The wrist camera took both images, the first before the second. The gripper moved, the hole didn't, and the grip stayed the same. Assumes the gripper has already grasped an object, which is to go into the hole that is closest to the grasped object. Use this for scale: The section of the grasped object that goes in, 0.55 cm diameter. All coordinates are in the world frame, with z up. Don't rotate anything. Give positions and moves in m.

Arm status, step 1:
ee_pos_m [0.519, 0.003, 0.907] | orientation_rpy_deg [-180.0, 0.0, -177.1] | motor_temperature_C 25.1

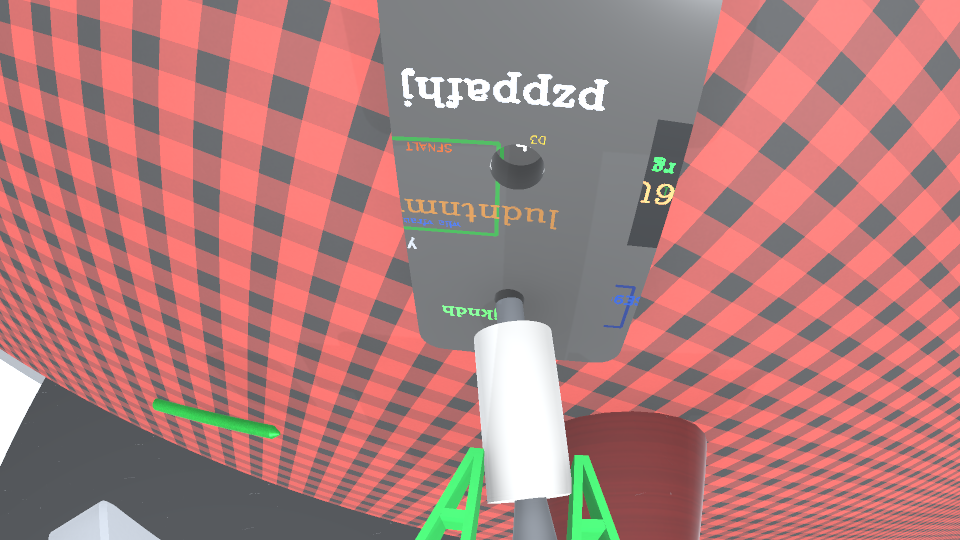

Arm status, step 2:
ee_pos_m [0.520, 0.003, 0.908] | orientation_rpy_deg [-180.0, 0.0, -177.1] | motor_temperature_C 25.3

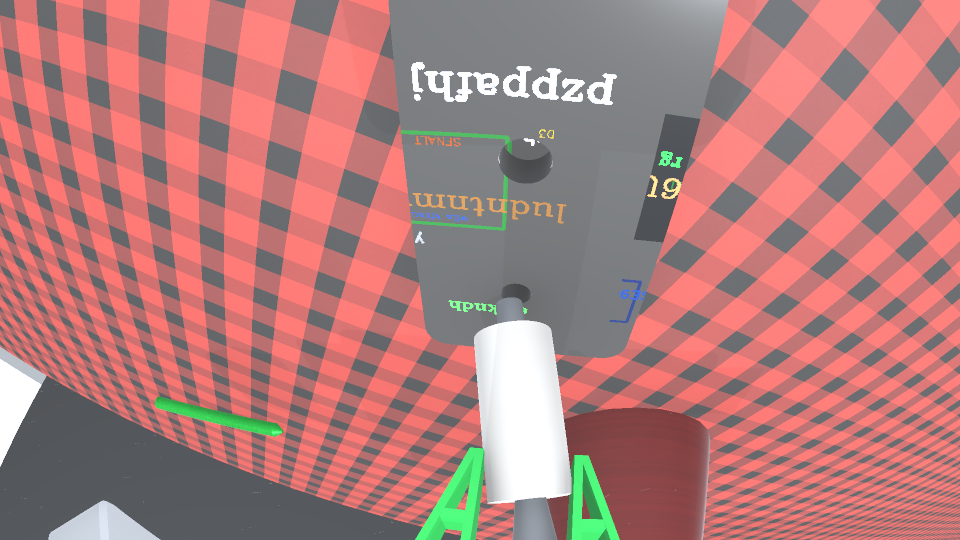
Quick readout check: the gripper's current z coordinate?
0.908
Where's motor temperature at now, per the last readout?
25.3 C
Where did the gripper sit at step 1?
[0.519, 0.003, 0.907]
